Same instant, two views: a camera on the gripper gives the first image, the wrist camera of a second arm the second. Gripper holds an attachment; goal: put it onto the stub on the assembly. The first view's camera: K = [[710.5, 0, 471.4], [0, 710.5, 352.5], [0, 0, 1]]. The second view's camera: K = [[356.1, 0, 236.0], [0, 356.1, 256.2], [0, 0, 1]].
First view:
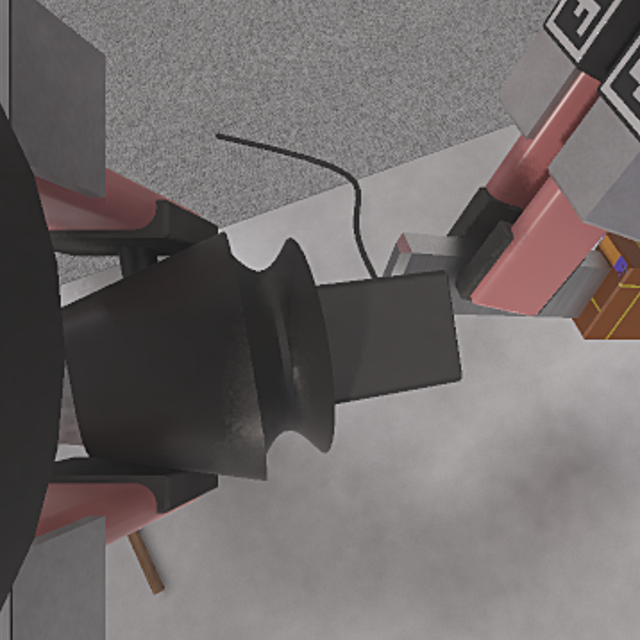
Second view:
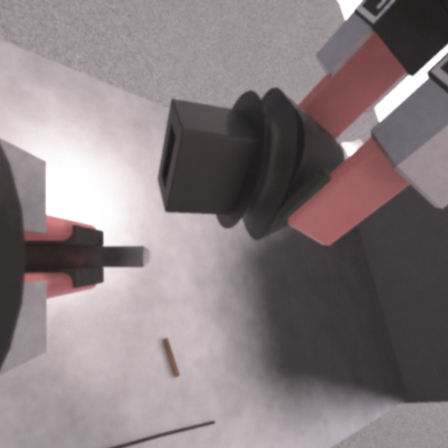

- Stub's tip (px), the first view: (387, 272)
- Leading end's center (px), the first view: (427, 327)
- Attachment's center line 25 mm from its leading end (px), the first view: (281, 349)
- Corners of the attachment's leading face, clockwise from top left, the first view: (397, 283), (447, 268), (464, 381), (411, 374)
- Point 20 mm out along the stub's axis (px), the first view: (295, 266)
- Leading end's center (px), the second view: (168, 157)
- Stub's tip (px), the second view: (150, 256)
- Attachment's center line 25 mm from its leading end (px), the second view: (244, 165)
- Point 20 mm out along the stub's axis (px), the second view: (210, 256)
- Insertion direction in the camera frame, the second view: [-0.98, 0.00, -0.19]
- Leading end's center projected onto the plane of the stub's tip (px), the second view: (148, 156)
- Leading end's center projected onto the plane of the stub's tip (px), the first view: (455, 328)
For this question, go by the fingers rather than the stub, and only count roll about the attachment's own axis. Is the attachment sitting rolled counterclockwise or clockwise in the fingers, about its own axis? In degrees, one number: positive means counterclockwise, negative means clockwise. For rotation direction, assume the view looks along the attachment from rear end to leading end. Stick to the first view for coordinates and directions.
-1
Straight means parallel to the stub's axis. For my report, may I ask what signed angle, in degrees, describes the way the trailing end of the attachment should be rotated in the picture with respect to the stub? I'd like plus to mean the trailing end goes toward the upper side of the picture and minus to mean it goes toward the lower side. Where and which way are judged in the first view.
+10°
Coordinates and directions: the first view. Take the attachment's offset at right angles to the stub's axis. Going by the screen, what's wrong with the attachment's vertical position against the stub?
It's low
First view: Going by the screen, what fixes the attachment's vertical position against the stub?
Bring it higher
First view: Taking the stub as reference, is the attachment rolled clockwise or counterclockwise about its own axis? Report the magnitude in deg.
42° clockwise
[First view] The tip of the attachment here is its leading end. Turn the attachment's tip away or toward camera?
away
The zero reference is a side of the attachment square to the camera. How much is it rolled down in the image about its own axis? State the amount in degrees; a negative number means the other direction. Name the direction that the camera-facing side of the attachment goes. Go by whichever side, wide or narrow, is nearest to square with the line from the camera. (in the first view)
1
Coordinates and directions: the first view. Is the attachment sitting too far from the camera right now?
No
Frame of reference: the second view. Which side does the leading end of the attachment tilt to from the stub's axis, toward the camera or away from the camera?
Toward
